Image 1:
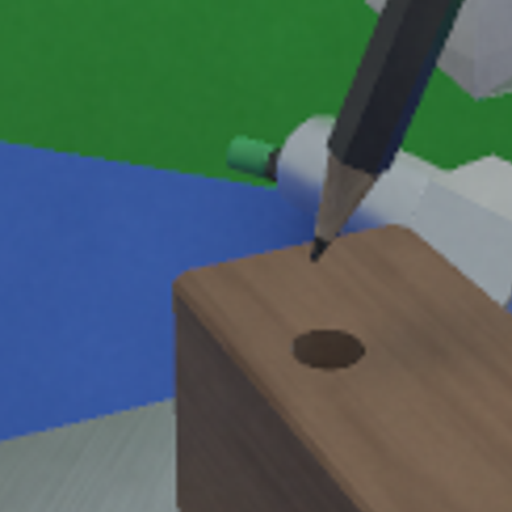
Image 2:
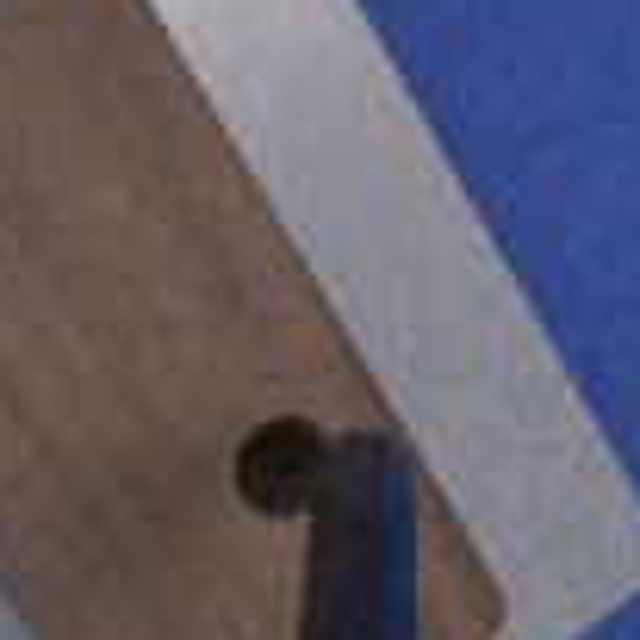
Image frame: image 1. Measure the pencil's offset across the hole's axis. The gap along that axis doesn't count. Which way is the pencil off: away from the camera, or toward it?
toward
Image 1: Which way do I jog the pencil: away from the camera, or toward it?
away
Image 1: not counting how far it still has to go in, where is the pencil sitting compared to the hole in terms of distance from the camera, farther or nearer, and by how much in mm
nearer, 8.9 mm
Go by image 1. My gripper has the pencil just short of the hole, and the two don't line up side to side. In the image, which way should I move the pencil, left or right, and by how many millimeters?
Right, 2.4 mm
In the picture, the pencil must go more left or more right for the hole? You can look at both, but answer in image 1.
More right
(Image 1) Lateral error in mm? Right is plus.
-2.4 mm
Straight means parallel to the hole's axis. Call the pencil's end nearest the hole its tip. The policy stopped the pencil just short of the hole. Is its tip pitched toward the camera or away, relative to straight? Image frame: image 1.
Its tip is pitched toward the camera.
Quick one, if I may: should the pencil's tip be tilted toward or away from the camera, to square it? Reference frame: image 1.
Away
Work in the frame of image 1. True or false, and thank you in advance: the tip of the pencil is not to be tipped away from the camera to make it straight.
False
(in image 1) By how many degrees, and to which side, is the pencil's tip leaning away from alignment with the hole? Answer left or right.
19.6 degrees, left
